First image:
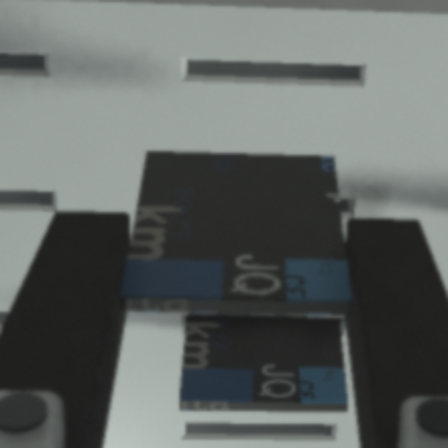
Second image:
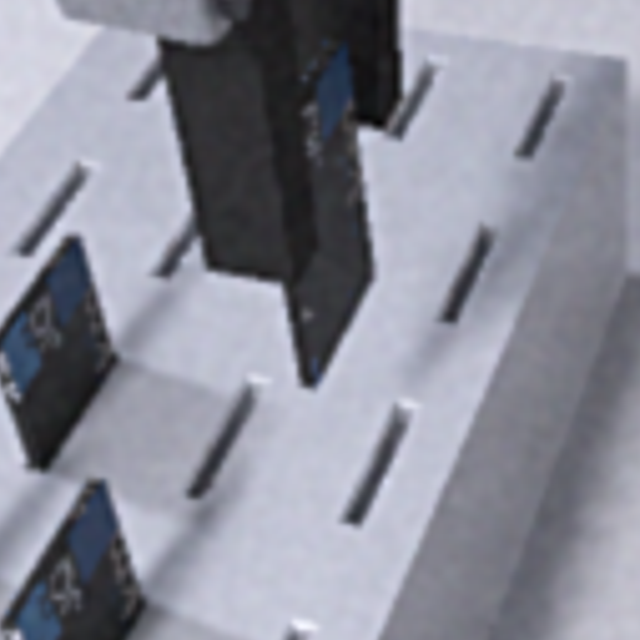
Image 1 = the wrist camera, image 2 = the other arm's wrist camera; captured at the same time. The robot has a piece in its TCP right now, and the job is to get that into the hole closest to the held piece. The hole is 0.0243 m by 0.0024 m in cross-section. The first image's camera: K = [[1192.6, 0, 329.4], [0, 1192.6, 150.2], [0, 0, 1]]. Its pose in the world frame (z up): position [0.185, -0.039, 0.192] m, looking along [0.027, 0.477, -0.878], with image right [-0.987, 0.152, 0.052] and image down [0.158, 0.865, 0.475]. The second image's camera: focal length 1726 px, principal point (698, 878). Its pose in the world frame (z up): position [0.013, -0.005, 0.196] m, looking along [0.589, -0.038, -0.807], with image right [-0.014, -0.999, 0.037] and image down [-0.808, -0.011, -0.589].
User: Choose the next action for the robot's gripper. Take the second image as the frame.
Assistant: Shift the piece 2.8 mm right and 5.8 mm to the near side. Then push it straight in.
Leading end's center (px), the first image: (240, 159)
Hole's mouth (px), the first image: (273, 72)
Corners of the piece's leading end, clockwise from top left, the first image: (146, 149), (334, 154), (333, 169), (146, 164)
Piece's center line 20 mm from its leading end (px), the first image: (238, 244)
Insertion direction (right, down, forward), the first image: [-0.05, -0.48, 0.88]
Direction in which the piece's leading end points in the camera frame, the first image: [-0.05, -0.48, 0.88]
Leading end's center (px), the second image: (339, 331)
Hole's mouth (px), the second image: (380, 461)
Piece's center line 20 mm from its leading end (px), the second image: (317, 188)
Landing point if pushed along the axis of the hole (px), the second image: (355, 435)
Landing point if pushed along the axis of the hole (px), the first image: (242, 102)

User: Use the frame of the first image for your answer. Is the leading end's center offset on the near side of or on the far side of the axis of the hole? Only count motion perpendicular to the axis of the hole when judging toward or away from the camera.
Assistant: Far side

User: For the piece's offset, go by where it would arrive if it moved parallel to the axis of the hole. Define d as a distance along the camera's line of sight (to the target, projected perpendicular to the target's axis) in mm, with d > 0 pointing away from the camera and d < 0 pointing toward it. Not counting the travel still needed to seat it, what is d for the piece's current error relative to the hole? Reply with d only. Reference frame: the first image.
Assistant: 4.7
